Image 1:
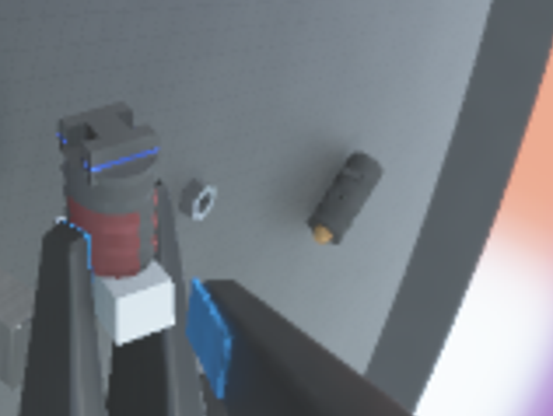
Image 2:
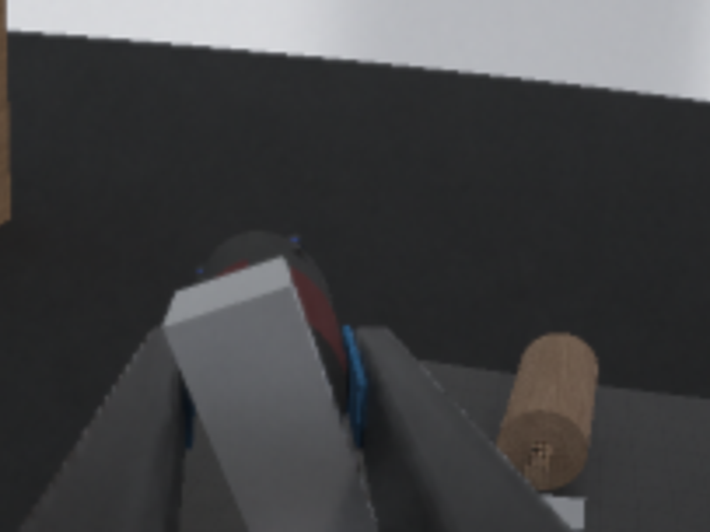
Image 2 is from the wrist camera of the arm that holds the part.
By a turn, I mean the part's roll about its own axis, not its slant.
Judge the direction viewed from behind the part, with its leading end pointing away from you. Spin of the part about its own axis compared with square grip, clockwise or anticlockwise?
anticlockwise
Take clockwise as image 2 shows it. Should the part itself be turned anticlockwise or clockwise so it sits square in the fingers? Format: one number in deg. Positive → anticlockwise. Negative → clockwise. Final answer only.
-20.1
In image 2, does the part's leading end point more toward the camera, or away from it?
away
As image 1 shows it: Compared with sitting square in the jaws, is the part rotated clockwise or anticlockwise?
clockwise
